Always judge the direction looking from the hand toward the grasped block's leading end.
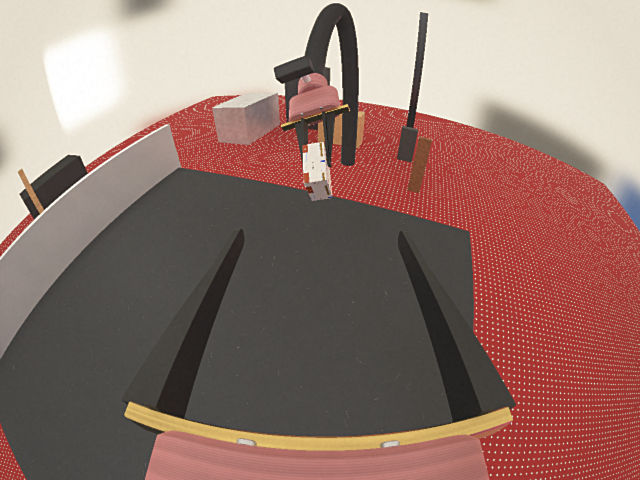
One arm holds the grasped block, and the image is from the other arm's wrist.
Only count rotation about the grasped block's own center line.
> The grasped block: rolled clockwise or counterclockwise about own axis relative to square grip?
Counterclockwise
